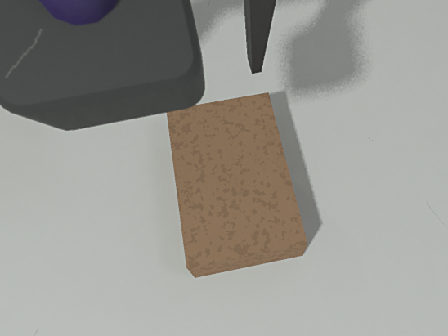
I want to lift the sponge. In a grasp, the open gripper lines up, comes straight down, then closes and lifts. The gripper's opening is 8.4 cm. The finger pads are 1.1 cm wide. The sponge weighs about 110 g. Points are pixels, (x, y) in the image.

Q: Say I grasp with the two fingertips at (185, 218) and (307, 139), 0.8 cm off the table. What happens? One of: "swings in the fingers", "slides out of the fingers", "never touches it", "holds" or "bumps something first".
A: bumps something first
